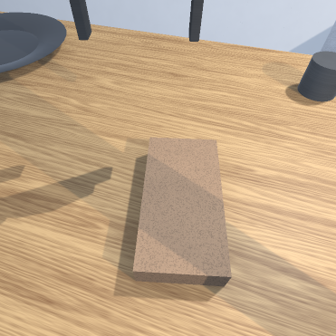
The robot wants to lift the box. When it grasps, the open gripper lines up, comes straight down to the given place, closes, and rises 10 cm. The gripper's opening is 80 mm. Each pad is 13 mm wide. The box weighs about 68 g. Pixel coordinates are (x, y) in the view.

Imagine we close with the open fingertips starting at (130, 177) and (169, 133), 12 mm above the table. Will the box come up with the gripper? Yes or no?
No
